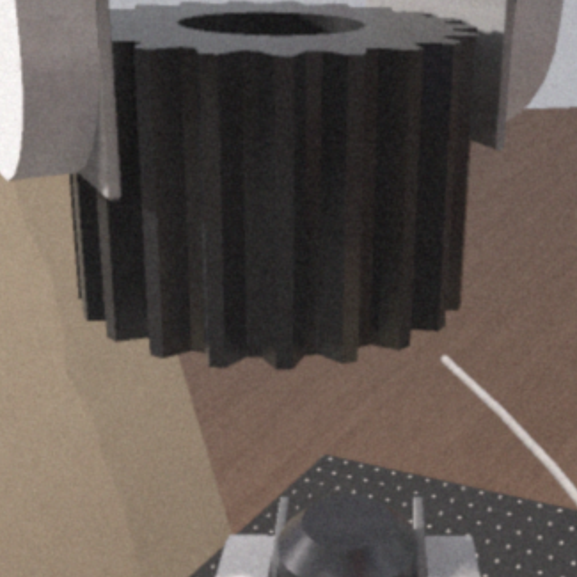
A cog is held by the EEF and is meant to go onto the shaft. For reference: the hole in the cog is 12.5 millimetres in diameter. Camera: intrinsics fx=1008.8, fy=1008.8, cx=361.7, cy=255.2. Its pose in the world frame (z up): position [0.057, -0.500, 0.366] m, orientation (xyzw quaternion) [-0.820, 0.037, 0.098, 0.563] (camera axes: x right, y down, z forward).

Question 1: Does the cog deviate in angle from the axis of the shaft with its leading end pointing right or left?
Left

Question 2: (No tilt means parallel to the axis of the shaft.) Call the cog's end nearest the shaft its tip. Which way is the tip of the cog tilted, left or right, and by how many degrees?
Left, 1.9 degrees

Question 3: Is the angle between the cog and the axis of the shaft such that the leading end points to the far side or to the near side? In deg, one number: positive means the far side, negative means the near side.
-1.0

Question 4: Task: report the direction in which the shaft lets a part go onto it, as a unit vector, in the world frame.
[-0.19, 0.00, -0.98]

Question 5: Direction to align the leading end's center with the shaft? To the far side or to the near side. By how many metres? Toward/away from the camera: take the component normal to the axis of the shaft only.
0.0005 m to the near side

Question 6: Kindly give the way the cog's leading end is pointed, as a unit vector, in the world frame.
[-0.23, -0.02, -0.97]

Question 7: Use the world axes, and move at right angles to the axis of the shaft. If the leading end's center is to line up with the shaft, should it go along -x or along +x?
+x
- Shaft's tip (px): (347, 520)
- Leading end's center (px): (273, 285)
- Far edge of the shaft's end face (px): (345, 494)
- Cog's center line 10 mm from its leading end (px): (272, 151)
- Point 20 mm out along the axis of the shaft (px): (344, 290)
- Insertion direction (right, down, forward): [0.01, 0.93, 0.36]
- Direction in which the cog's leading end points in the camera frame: [-0.02, 0.94, 0.34]
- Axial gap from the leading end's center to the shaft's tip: 0.0204 m
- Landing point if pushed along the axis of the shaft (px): (283, 519)
